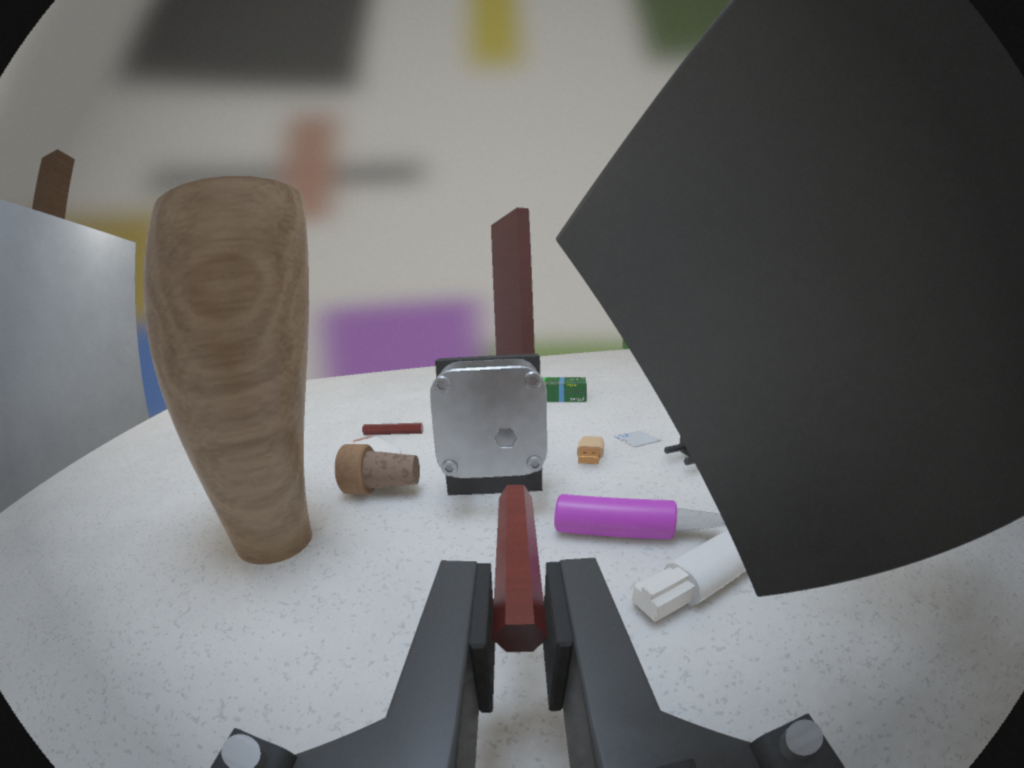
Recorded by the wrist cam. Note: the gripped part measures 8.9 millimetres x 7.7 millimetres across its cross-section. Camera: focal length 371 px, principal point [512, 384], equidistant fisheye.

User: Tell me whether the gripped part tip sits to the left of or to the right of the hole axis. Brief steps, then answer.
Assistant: Tip at [515, 497], hole at [505, 437]
Gap along the axis ≈ 52.0 mm
Pushed straight in, it lands at [507, 435]
Its miss has a component of 2.3 px right
Scale that way ≈ 2.51 px/mm
Offset = 2.3 / 2.51 = 0.9 mm
Final answer: right

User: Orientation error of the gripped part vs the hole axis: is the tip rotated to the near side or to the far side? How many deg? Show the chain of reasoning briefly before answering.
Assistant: If it were straight, the gripped part would be seen about 29° from end-on
It's seen about 30° from end-on
Its tail end leans 30 - 29 = 1° to the far side, so its tip points to the near side
Final answer: 1 degree to the near side

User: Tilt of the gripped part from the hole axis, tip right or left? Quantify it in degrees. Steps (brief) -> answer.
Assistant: Tip at [515, 497]
30 mm back along its center line: [517, 570]
If it were straight, that would be at [524, 568]
The difference has a component of 7.1 px left
At about 5.1 px/mm, that's 7.1 / 5.1 = 1.4 mm
Its tail end leans asin(1.4 / 30) = 3° that way, so its tip points right
Final answer: 3 degrees right

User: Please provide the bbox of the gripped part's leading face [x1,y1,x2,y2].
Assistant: [499, 485, 531, 509]

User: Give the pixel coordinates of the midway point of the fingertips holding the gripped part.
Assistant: [518, 602]

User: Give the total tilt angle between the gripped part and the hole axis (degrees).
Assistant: 3
